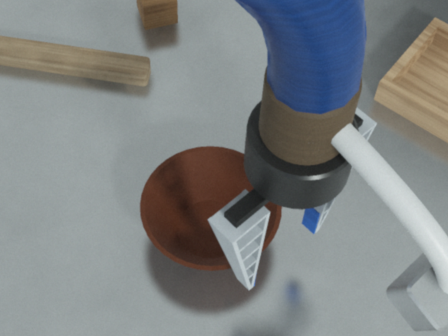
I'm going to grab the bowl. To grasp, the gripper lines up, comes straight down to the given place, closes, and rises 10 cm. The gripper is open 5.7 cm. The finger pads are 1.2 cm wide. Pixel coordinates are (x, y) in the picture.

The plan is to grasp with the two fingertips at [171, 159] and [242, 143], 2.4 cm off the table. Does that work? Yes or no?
No
